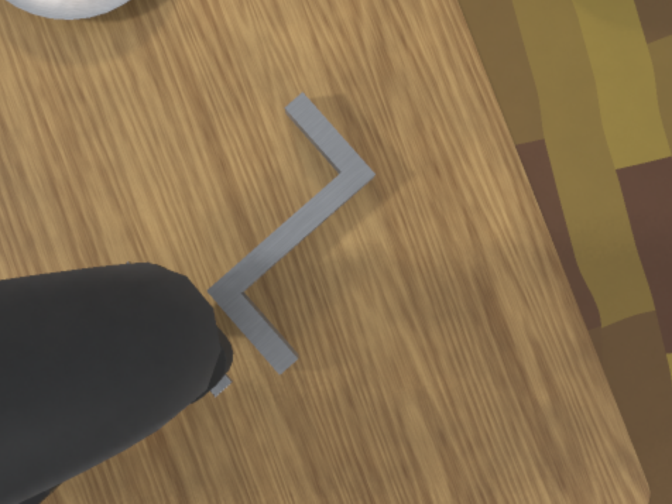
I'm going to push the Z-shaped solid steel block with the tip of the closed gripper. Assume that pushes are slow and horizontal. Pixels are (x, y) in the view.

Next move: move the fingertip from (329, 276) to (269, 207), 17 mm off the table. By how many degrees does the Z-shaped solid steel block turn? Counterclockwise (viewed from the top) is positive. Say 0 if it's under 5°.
0
